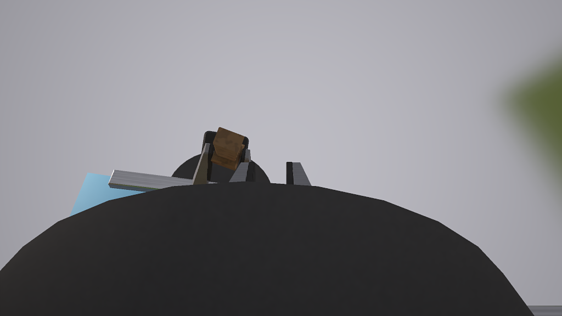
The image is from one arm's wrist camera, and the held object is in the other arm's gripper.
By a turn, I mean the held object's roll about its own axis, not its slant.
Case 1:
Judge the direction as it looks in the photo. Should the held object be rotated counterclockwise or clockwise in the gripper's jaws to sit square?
Counterclockwise
